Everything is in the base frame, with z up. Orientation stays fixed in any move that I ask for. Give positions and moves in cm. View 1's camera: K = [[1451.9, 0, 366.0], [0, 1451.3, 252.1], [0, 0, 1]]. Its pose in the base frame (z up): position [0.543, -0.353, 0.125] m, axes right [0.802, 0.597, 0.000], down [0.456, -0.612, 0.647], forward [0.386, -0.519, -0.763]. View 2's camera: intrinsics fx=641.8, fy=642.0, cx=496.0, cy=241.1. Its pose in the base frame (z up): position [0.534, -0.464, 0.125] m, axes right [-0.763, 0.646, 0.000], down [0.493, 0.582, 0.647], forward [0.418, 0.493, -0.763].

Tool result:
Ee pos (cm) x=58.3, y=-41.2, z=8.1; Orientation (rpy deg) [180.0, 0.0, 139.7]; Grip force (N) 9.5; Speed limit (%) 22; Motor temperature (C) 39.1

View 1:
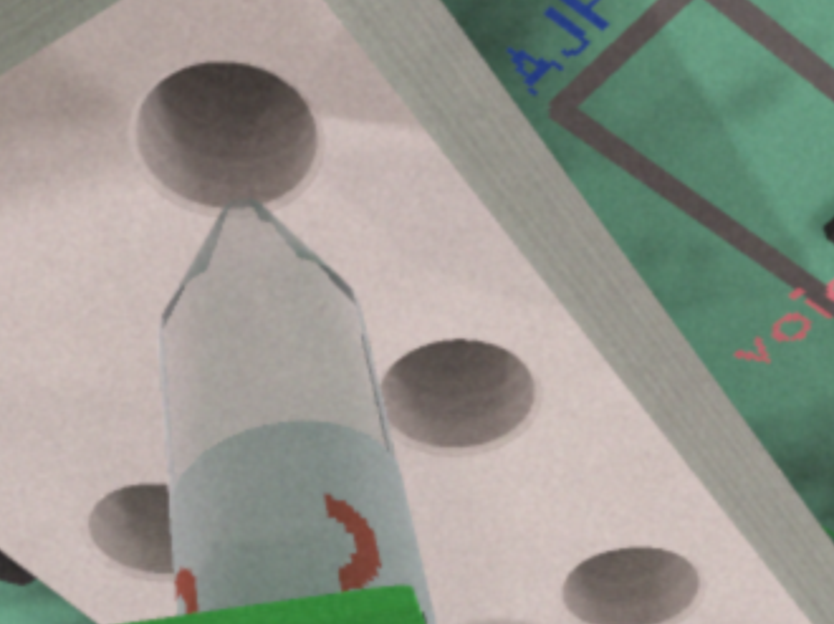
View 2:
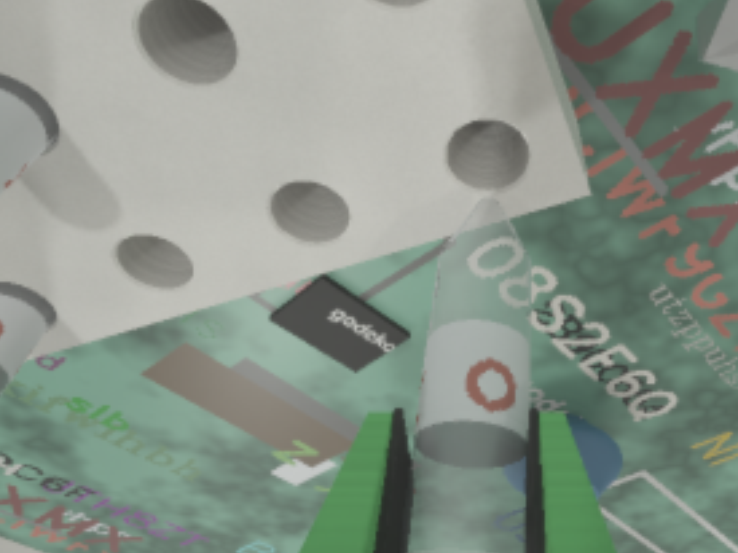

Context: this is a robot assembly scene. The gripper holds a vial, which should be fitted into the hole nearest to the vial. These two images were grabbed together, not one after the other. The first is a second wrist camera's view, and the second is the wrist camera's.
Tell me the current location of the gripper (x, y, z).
x=58.3, y=-41.2, z=8.1
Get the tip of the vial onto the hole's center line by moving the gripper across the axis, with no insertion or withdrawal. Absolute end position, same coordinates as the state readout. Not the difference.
x=58.2, y=-41.4, z=8.1
